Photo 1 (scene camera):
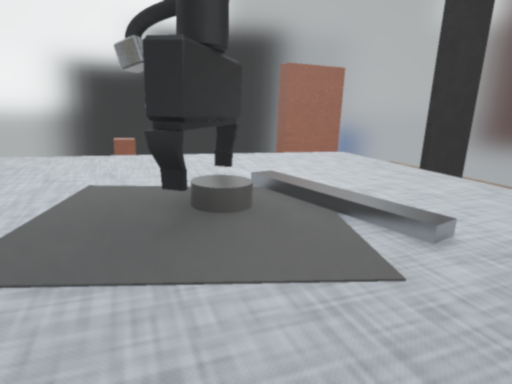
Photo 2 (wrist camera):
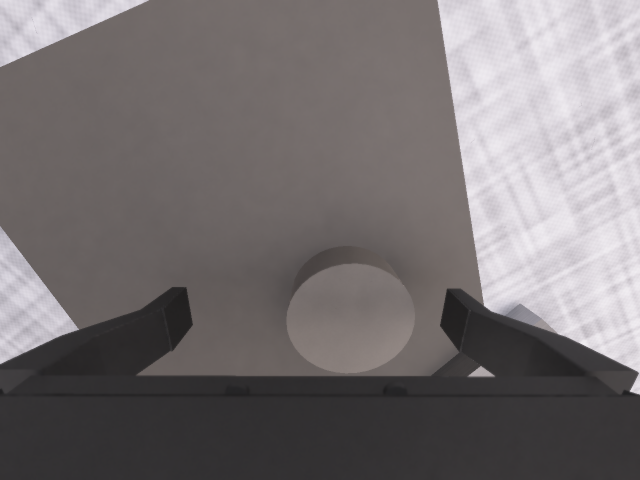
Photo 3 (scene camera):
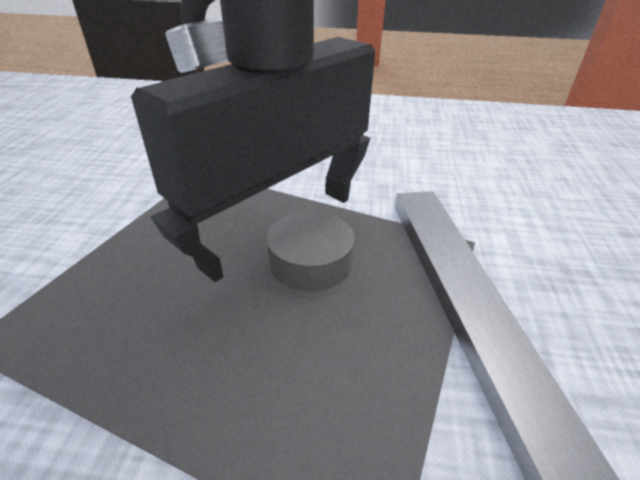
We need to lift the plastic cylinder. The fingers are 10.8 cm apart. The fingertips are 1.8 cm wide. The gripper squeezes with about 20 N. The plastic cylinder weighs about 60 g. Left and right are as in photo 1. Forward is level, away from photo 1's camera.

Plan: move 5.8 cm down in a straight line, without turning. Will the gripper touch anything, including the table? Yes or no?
Yes
